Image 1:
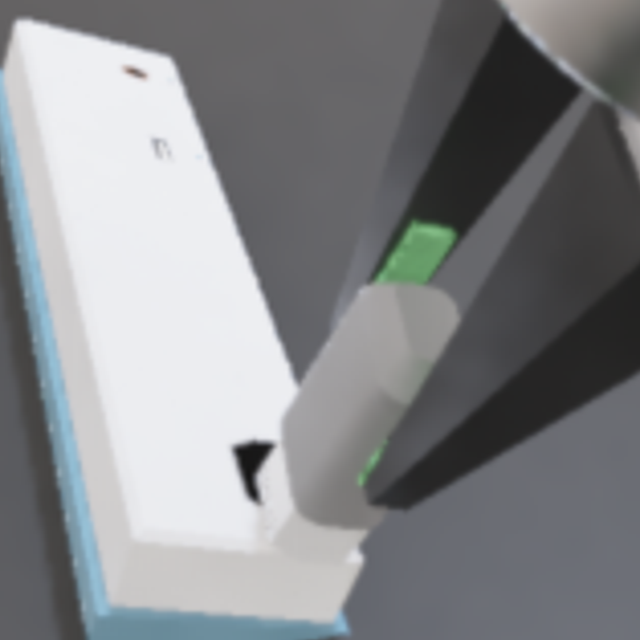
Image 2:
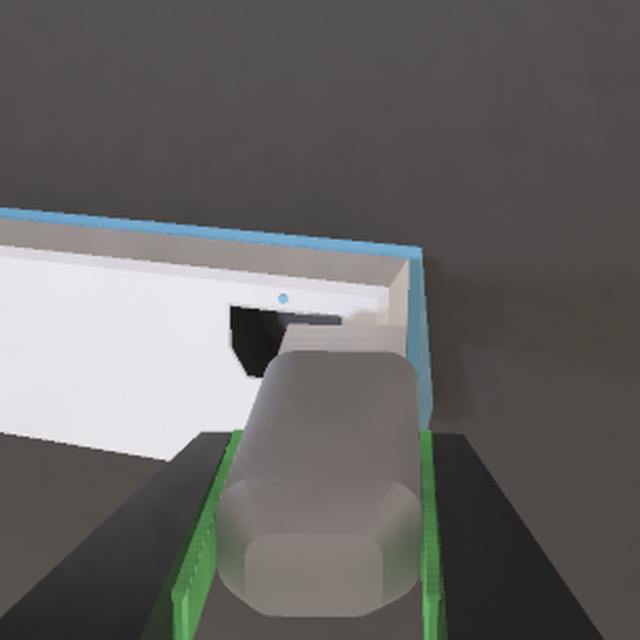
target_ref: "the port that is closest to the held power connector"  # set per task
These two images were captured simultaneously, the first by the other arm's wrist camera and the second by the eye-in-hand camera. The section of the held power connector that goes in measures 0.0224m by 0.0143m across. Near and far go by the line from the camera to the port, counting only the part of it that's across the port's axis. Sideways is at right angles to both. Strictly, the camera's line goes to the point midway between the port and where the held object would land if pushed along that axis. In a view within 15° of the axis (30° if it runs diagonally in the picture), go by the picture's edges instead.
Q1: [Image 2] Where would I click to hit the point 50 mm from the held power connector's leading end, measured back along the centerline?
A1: x=319, y=542
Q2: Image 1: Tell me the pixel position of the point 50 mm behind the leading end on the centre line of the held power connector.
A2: x=416, y=345
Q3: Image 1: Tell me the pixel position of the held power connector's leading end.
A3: x=297, y=514
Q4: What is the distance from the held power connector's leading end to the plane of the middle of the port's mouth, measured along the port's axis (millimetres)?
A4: 3 mm
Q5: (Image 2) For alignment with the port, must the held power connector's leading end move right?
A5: No
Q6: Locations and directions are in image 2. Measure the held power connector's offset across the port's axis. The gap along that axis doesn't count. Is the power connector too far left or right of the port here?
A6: right
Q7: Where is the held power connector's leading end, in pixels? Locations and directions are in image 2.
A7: x=347, y=359
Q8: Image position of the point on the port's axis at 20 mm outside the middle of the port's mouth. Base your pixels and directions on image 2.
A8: x=240, y=398
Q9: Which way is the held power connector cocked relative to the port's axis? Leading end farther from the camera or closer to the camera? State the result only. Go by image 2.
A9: Farther
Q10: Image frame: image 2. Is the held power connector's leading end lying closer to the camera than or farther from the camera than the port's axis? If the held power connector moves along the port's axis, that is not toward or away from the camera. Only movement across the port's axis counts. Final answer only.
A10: Closer
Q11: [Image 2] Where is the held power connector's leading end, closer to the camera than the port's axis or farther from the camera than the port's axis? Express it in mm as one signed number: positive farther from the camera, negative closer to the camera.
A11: -8
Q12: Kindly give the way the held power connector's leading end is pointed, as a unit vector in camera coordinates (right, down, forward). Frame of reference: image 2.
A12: [-0.01, -0.19, 0.98]
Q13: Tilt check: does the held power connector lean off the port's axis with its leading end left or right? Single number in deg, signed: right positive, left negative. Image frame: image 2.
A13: -10.9
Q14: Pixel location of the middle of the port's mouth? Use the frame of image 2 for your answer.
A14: x=284, y=346
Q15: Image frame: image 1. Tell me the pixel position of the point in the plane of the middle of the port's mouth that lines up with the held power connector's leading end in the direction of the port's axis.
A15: x=292, y=524
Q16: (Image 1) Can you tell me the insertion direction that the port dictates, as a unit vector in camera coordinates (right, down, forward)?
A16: [-0.38, 0.74, 0.55]
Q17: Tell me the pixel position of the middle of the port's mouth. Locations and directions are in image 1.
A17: x=273, y=476
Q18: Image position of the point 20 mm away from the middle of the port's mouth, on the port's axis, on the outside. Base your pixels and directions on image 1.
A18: x=308, y=397
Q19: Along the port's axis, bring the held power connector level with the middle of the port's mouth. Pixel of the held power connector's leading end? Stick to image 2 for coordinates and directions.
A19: x=351, y=352
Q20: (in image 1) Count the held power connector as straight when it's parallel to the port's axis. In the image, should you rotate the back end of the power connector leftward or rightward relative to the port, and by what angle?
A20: Leftward, 7.0°
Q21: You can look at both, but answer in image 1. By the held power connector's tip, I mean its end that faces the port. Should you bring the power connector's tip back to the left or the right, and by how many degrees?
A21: The right, 7.0°
